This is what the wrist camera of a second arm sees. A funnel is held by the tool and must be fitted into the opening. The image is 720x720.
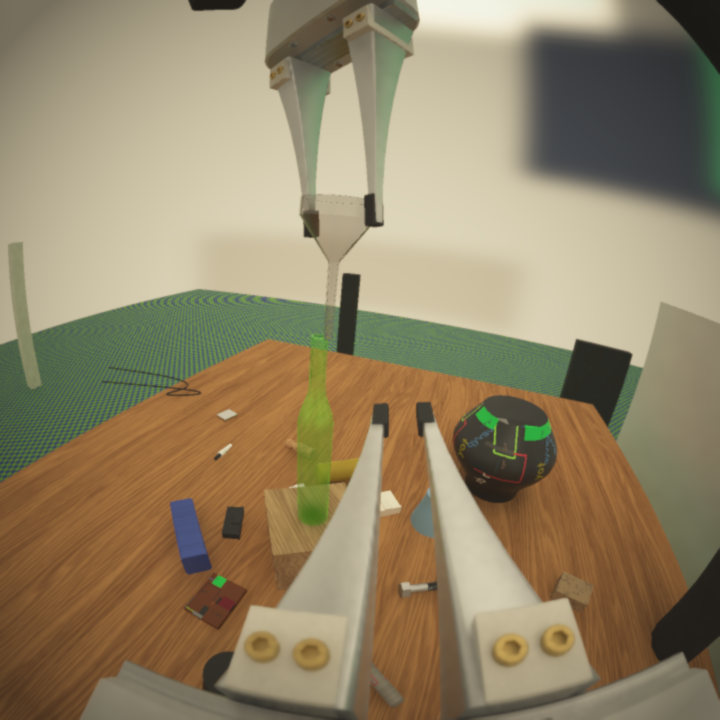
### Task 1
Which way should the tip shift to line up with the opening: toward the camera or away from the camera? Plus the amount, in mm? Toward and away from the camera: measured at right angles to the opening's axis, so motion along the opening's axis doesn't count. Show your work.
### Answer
Tip at (327, 338), opening at (319, 336)
Gap along the axis ≈ 0.2 mm
Pushed straight in, it lands at (327, 338)
Its miss has a component of 2.4 px toward the camera
Scale that way ≈ 0.49 px/mm
Offset = 2.4 / 0.49 = 4.9 mm
So: 4.9 mm away
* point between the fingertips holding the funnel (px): (340, 231)
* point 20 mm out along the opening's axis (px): (321, 303)
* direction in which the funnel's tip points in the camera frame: [-0.09, 0.93, 0.36]
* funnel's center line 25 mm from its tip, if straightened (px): (330, 296)
